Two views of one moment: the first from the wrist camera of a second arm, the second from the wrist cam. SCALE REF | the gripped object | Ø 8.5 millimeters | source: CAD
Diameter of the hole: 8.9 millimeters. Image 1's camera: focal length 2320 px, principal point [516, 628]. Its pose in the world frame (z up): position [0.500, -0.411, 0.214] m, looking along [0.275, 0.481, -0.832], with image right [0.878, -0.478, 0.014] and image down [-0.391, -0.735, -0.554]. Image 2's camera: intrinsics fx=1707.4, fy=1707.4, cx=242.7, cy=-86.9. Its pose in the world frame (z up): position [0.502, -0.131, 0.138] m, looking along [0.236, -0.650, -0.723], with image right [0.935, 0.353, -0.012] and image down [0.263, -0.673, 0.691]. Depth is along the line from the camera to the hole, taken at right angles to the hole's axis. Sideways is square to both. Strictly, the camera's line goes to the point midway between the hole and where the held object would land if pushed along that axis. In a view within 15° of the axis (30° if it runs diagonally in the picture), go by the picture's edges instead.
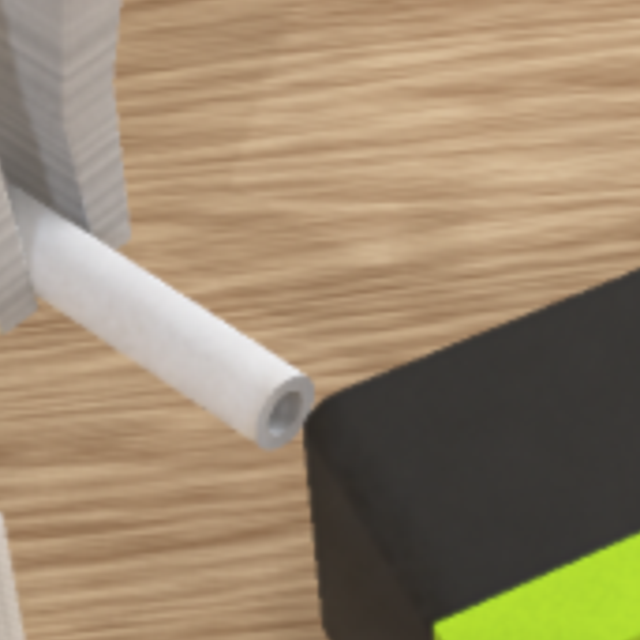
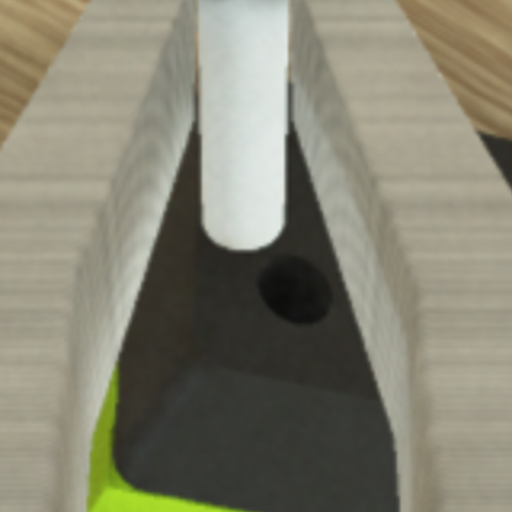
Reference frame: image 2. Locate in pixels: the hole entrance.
[295, 289]
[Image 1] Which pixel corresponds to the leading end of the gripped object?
[285, 412]
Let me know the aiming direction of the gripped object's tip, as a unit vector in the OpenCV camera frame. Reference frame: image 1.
[0.76, 0.51, -0.41]
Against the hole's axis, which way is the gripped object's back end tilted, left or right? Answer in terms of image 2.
left
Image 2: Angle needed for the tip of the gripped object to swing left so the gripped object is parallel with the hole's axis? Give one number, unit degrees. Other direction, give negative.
20
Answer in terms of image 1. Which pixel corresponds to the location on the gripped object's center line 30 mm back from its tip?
[83, 278]
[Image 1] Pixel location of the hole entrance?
[411, 437]
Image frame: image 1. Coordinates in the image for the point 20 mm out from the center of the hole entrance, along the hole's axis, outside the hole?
[324, 303]
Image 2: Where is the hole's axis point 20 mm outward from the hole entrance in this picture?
[368, 185]
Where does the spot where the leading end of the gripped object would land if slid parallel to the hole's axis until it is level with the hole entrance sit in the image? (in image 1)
[325, 477]
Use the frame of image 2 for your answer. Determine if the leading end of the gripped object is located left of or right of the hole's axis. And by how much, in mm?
left, 8.9 mm
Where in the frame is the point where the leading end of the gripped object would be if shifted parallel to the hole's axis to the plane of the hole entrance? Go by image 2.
[213, 265]
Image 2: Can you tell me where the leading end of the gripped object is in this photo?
[243, 218]
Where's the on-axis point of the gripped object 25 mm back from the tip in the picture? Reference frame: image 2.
[243, 48]
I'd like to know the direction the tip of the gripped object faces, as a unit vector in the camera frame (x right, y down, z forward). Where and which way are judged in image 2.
[0.00, 0.77, 0.64]
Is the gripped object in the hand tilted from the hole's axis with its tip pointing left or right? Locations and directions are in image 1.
right
